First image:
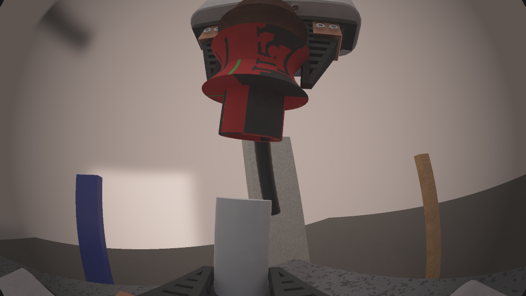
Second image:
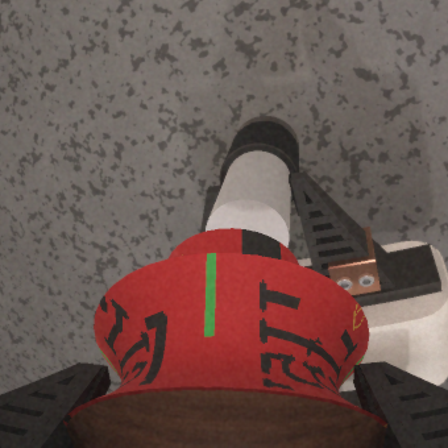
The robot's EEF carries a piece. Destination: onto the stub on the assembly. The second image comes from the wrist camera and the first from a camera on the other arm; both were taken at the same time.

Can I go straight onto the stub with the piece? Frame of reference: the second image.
No. Tilt the piece's rear end 7.4 degrees to the left and 9.7 degrees nearer to the camera, pivoting on its leading end. Move the piece 1 mm to the right and 4 mm further from the camera. Then slide it straight on.
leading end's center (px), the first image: (250, 138)
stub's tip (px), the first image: (244, 199)
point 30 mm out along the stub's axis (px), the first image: (248, 130)
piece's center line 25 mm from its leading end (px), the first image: (255, 87)
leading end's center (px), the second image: (233, 279)
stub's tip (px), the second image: (246, 237)
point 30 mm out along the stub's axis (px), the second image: (233, 301)
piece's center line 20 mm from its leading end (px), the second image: (230, 351)
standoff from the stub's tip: 28 mm
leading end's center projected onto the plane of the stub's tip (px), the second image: (246, 223)
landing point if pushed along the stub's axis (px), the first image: (246, 199)
